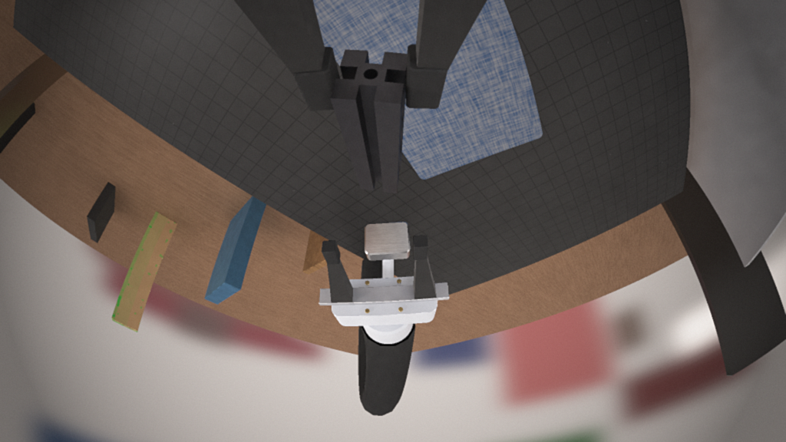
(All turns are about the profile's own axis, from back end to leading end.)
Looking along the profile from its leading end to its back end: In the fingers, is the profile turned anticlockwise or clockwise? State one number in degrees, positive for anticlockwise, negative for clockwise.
8
